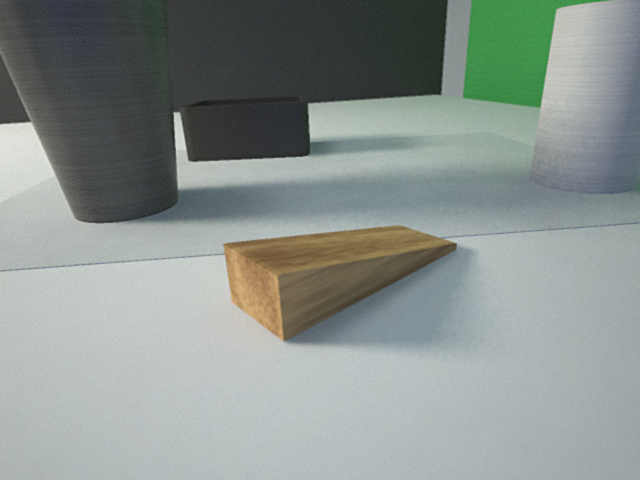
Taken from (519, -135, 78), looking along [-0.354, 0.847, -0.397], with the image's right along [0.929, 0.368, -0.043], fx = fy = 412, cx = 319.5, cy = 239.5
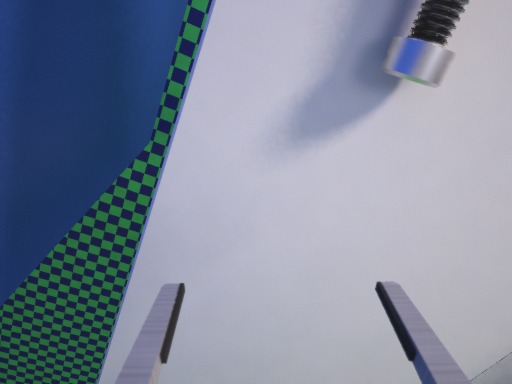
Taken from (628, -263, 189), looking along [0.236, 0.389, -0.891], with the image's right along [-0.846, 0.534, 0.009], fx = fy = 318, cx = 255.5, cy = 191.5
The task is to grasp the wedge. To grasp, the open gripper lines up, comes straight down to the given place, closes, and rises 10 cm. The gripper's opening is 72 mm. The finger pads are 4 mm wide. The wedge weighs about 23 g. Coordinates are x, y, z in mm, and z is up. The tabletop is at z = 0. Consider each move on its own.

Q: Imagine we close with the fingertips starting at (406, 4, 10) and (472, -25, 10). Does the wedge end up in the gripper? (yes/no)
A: no

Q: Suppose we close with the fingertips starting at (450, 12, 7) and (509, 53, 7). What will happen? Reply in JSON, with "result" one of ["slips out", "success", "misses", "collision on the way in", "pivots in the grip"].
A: {"result": "slips out"}

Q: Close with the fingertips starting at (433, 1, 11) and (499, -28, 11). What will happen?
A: It's held firmly, and lifts cleanly.
